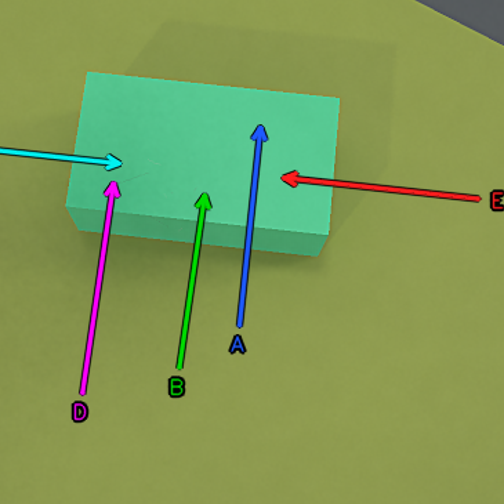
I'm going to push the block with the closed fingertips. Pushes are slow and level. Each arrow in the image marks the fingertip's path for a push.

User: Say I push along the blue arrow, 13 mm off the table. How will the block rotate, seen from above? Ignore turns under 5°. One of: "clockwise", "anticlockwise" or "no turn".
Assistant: anticlockwise
